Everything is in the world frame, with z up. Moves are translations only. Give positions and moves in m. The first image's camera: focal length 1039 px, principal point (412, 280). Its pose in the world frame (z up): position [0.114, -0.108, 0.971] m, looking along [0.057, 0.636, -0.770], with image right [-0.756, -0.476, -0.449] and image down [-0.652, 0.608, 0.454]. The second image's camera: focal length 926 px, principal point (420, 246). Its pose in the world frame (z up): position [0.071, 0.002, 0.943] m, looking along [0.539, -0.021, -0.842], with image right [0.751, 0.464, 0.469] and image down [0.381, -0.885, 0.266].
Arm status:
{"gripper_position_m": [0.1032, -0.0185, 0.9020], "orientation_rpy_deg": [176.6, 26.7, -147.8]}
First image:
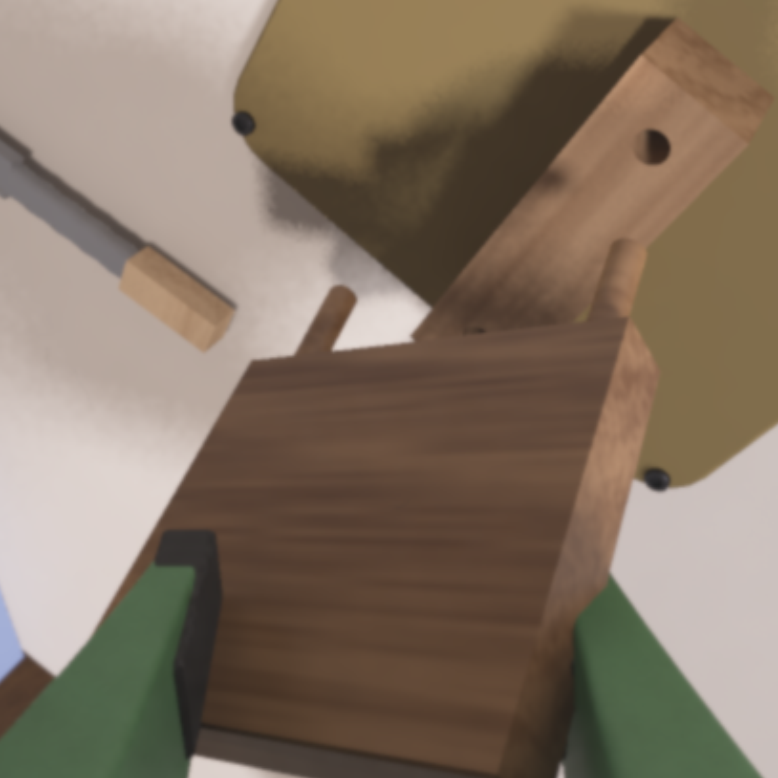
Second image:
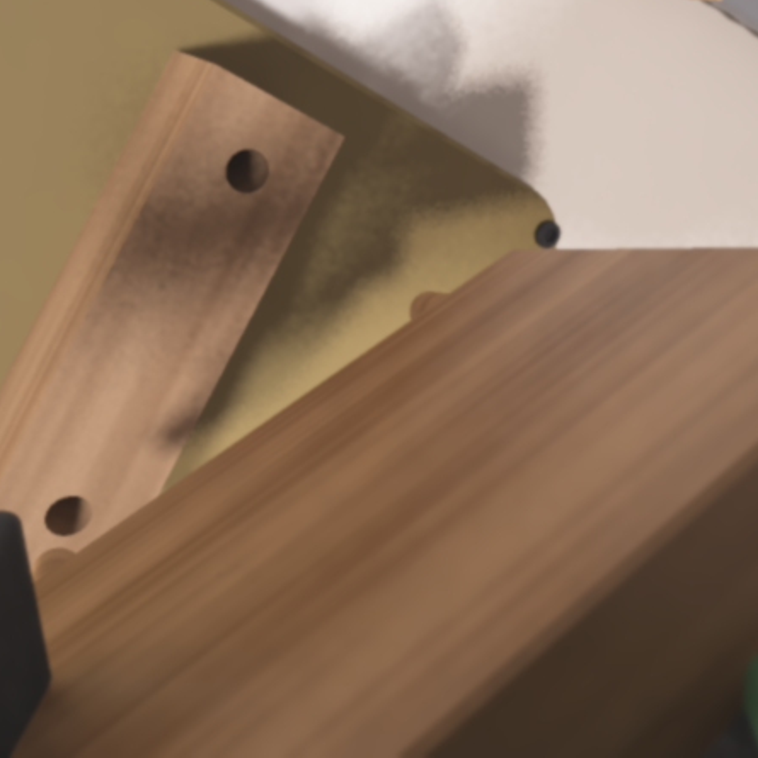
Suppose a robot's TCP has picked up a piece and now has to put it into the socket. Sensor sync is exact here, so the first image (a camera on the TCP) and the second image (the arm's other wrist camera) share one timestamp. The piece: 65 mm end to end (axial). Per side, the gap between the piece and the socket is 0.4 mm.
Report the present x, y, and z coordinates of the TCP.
[0.1032, -0.0185, 0.9020]

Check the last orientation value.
[176.6, 26.7, -147.8]

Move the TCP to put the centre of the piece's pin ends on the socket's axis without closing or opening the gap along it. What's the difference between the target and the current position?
[-0.0070, 0.0006, 0.0000]
